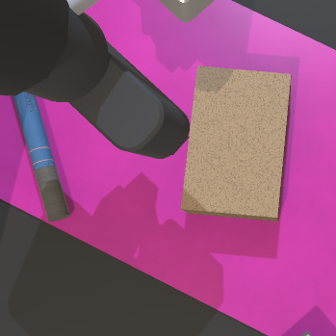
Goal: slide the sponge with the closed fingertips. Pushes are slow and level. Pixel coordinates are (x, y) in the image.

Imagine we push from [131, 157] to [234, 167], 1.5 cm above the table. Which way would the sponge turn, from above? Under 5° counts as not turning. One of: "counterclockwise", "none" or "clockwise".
counterclockwise
